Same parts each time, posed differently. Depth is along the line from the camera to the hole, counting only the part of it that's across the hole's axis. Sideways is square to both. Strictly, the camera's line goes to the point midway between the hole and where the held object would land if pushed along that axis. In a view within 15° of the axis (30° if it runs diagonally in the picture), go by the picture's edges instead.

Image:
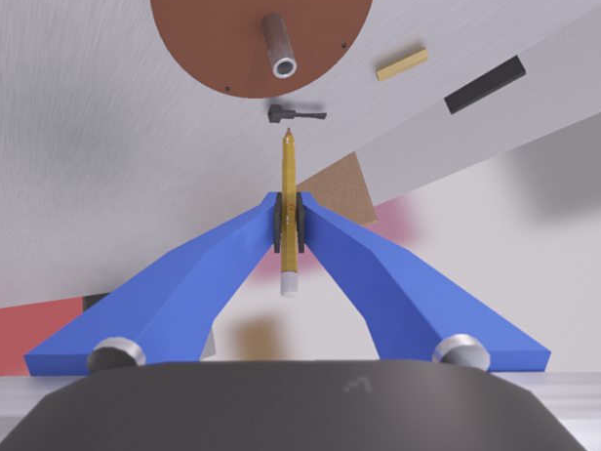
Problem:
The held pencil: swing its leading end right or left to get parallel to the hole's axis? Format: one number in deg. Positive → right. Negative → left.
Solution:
-10

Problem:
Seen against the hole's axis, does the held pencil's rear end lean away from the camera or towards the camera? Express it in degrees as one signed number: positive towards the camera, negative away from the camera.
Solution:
+18
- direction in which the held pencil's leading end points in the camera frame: [-0.01, -0.86, 0.50]

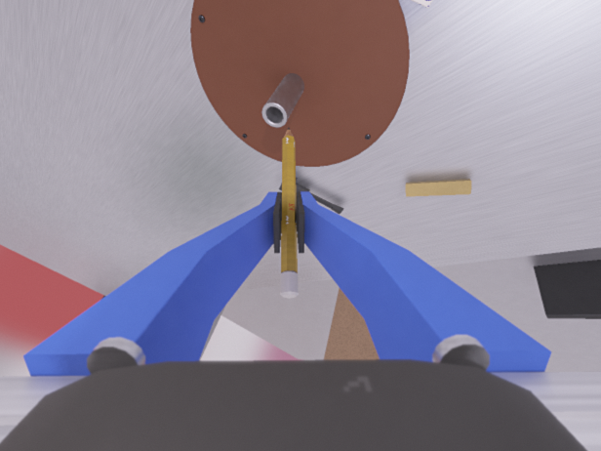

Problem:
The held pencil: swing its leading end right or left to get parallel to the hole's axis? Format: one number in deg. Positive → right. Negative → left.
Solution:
+19
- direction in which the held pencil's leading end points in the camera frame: [-0.01, -0.86, 0.50]

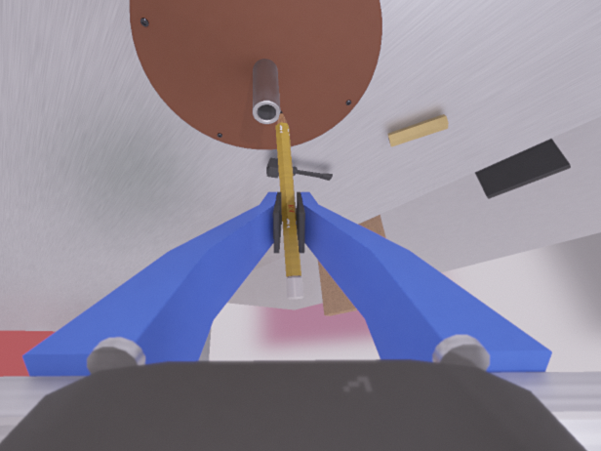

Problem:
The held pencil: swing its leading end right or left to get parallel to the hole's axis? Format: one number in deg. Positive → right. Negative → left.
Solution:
+1

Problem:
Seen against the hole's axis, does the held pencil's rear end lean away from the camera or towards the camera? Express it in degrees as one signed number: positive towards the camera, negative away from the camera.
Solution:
-11
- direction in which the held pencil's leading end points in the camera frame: [-0.08, -0.96, 0.29]

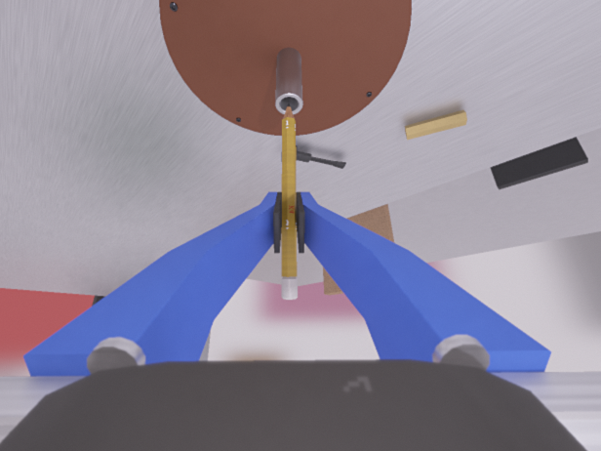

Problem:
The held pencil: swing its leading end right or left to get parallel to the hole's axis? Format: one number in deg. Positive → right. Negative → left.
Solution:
0

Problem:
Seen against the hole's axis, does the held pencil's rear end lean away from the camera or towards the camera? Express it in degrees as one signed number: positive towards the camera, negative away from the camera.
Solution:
-13
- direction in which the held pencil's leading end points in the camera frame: [0.00, -0.98, 0.18]

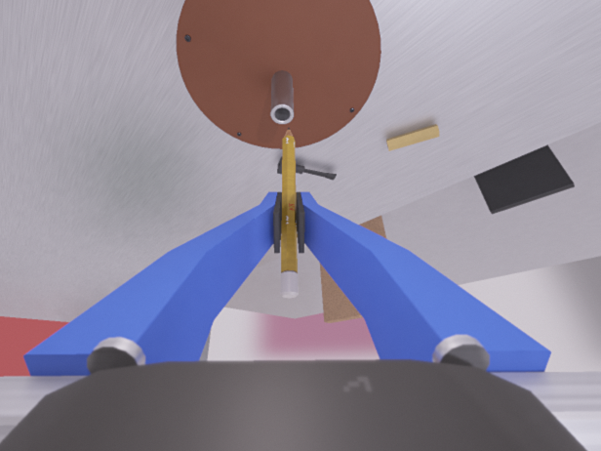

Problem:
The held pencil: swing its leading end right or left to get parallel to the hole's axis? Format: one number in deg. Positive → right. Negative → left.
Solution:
-1

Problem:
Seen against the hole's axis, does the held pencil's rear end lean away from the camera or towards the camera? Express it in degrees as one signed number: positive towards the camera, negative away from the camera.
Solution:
0
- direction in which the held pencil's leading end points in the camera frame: [-0.01, -0.86, 0.50]

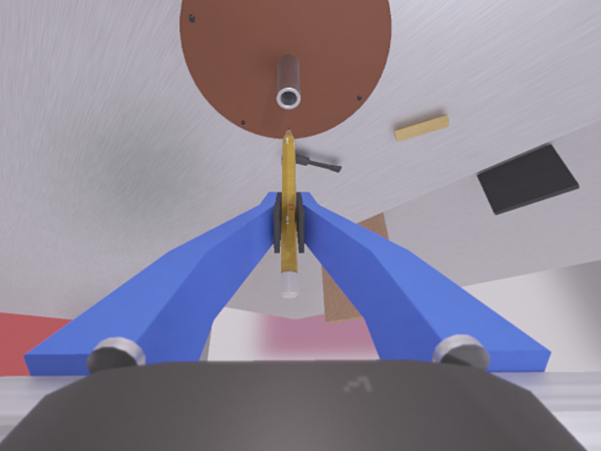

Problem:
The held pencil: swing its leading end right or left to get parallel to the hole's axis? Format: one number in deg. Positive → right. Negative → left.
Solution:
0

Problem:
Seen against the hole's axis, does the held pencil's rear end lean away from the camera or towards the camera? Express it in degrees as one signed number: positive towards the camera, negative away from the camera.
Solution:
0
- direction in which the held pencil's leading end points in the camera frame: [-0.01, -0.86, 0.50]

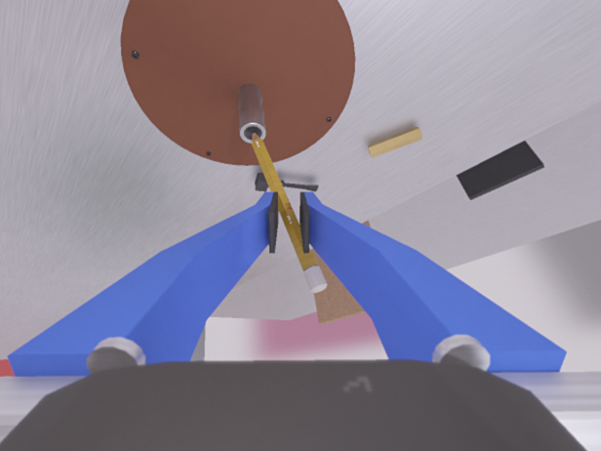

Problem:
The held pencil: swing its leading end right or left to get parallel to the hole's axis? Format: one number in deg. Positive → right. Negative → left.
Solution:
+13
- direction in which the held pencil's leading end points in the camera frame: [-0.35, -0.81, 0.47]

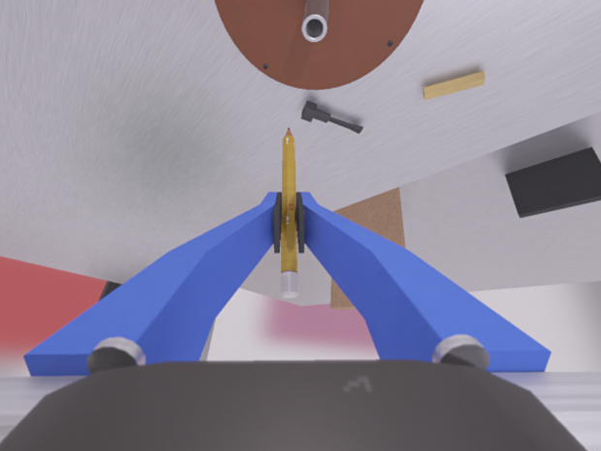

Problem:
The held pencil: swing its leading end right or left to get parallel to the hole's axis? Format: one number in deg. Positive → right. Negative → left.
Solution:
+6

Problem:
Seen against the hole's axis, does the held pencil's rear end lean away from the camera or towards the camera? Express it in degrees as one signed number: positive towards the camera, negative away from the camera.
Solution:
+3
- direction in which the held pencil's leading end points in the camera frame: [-0.01, -0.86, 0.50]
